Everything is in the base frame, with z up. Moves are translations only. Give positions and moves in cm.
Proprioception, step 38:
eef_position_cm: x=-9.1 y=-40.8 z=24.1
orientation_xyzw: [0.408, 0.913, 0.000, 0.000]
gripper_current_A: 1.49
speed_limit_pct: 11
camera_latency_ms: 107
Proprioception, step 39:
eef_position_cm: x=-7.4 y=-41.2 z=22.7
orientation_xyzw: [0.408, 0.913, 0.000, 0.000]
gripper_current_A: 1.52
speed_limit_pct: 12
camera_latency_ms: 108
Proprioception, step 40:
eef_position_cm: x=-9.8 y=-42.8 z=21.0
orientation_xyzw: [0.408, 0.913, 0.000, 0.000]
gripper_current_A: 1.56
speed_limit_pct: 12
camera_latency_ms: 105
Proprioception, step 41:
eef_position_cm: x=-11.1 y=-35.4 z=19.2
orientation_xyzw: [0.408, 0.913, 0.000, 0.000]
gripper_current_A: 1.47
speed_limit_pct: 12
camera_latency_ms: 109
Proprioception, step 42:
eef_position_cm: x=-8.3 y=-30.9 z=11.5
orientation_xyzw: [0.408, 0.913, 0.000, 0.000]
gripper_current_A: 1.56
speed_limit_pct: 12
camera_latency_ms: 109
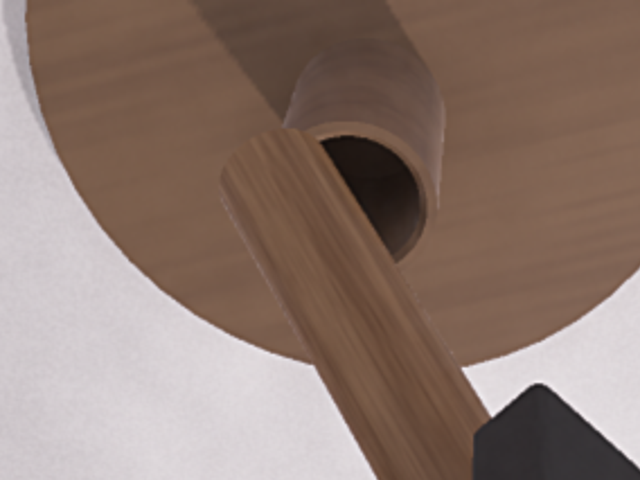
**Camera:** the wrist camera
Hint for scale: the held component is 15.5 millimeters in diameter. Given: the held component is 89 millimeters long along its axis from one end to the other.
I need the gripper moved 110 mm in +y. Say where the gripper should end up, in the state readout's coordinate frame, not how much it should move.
x=-8.3 y=-19.9 z=11.5
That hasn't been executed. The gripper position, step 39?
x=-7.4 y=-41.2 z=22.7
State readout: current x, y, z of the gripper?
x=-8.3 y=-30.9 z=11.5
